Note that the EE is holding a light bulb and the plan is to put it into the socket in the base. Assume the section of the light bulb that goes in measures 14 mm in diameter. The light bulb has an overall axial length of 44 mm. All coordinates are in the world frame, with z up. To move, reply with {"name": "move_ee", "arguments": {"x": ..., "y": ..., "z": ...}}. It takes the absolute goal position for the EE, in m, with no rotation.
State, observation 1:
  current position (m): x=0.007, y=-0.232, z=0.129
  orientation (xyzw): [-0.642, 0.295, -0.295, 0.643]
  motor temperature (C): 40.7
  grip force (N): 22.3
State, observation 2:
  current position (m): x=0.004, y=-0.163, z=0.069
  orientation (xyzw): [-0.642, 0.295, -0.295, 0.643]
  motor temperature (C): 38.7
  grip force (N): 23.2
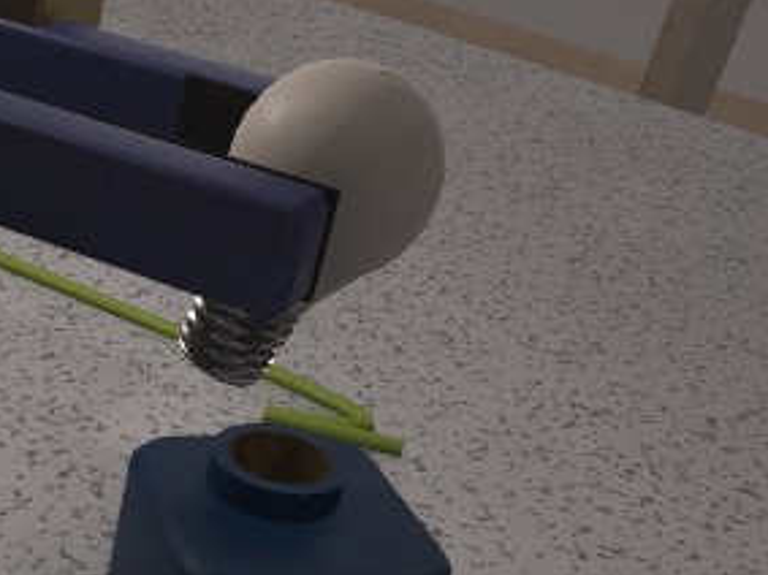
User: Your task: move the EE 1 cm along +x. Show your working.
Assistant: Now at x=0.004, y=-0.163, z=0.069
Move by x=0.010, y=0.000, z=0.000
x: 0.004 + 0.010 = 0.014
y: -0.163 + 0.000 = -0.163
z: 0.069 + 0.000 = 0.069
=> {"name": "move_ee", "arguments": {"x": 0.014, "y": -0.163, "z": 0.069}}
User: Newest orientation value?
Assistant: [-0.642, 0.295, -0.295, 0.643]
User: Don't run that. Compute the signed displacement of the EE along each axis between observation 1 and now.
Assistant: x=-0.003, y=0.069, z=-0.060
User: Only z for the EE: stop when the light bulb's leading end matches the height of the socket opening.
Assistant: {"name": "move_ee", "arguments": {"x": 0.004, "y": -0.163, "z": 0.058}}
